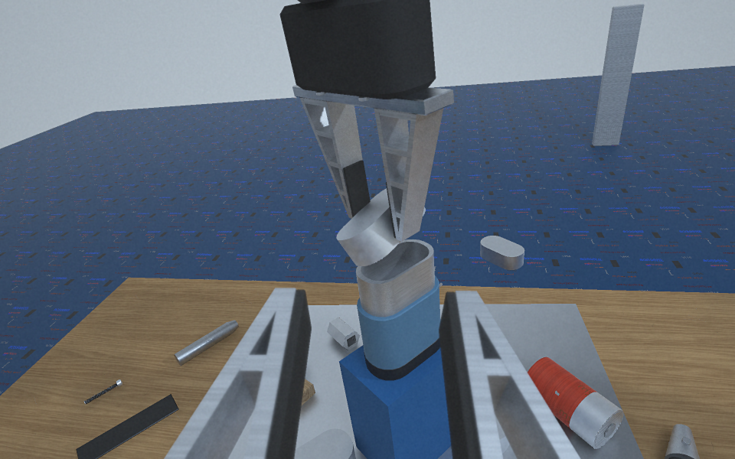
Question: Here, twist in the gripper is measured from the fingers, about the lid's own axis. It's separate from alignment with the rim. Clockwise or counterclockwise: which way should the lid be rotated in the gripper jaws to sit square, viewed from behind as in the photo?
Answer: Clockwise

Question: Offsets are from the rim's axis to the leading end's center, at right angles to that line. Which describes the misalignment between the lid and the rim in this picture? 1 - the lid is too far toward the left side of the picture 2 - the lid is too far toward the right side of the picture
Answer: 1

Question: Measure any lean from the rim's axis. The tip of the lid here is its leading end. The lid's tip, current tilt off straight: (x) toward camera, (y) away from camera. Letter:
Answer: x

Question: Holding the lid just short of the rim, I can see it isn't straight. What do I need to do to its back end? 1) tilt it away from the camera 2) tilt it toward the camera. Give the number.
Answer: 2

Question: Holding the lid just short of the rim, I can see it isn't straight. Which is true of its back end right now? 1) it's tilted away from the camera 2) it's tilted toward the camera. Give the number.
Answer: 1

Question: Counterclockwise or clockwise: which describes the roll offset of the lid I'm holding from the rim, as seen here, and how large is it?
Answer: Counterclockwise, 7.6°.

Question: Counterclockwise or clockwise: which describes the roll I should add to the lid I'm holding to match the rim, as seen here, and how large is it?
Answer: Clockwise, 7.6°.

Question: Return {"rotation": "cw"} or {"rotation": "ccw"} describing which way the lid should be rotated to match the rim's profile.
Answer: {"rotation": "cw"}

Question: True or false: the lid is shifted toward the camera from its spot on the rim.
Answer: False

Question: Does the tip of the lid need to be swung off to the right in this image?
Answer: No.

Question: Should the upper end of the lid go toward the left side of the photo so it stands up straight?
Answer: No
